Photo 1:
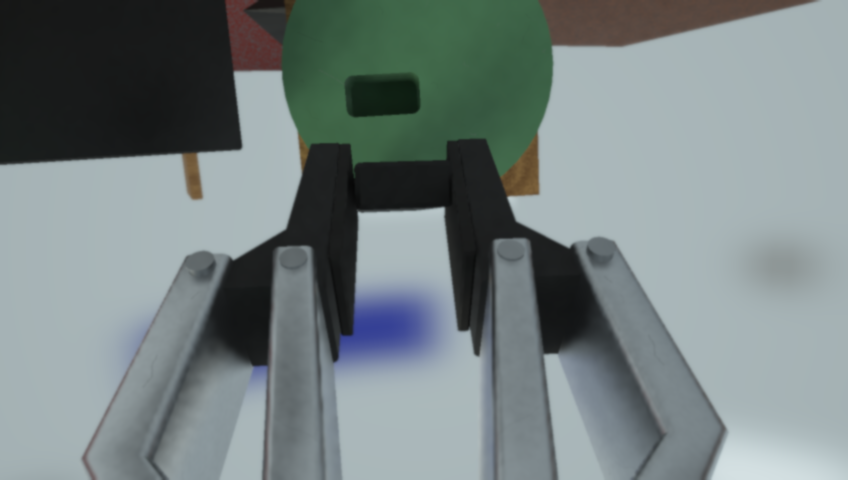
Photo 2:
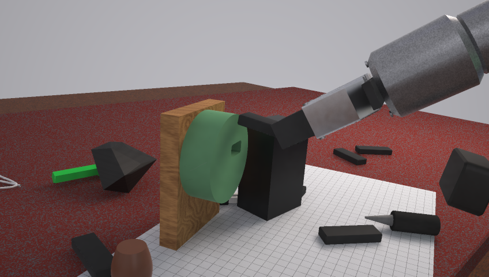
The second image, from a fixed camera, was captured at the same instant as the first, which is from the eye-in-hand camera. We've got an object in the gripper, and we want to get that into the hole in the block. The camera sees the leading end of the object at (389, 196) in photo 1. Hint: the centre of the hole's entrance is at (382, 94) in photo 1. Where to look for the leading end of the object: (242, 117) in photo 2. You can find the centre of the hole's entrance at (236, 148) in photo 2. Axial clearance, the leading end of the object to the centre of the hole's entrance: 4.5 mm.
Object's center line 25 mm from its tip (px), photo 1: (394, 192)
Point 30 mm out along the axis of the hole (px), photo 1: (379, 85)
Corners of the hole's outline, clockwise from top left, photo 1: (343, 76), (418, 71), (421, 113), (347, 117)
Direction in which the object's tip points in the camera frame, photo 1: [-0.10, -0.05, 0.99]
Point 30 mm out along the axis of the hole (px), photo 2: (266, 154)
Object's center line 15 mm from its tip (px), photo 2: (257, 122)
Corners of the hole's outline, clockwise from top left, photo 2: (231, 145), (241, 139), (240, 152), (230, 158)
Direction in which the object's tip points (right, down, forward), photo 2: [-0.87, -0.30, 0.38]
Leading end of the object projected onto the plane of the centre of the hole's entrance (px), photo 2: (238, 117)
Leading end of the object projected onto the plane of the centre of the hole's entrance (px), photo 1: (389, 194)
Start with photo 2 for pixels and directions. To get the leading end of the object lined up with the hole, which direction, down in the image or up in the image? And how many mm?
28.8 mm down
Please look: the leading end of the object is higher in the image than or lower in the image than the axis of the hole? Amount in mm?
28.8 mm higher
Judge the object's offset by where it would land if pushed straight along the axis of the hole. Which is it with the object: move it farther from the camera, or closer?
Move it farther from the camera, 8.4 mm.
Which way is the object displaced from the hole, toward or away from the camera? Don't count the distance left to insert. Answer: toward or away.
toward
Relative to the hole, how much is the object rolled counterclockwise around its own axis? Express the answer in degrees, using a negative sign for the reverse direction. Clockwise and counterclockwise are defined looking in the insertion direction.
-2
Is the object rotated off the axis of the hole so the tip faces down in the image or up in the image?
Up
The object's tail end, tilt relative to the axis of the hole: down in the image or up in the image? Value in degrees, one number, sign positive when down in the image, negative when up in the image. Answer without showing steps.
9
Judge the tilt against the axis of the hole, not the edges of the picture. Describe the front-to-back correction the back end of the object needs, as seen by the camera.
Leaning away from the camera
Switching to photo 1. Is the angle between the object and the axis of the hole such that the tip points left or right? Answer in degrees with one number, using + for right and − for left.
-4
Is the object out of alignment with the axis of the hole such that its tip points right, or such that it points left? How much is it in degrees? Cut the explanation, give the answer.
4 deg left
